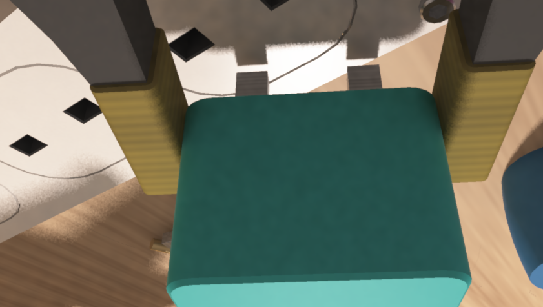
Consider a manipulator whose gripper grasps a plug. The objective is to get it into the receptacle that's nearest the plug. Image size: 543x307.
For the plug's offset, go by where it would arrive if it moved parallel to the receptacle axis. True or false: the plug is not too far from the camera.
False

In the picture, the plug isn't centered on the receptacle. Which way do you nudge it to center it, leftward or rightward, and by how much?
Leftward, 14.6 mm

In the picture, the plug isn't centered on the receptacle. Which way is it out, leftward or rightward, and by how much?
Rightward, 14.6 mm

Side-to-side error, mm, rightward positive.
14.6 mm

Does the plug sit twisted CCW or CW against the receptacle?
It sits twisted 33° CW.
